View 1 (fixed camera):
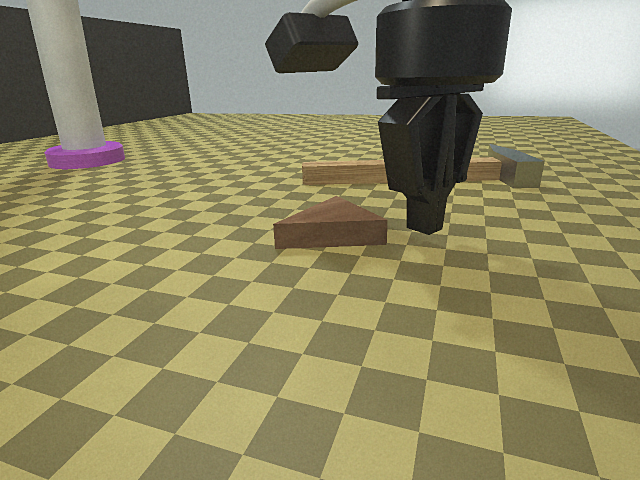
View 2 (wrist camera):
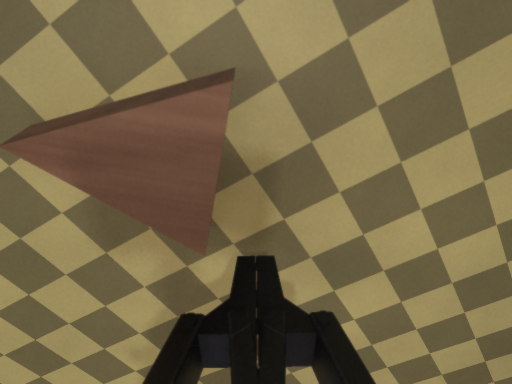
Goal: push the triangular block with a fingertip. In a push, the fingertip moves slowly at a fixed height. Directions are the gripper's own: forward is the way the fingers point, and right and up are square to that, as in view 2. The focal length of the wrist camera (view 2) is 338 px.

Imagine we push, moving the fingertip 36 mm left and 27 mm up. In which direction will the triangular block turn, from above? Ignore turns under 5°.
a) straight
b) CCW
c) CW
c

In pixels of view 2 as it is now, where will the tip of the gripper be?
(154, 217)

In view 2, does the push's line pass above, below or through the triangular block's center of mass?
Below it
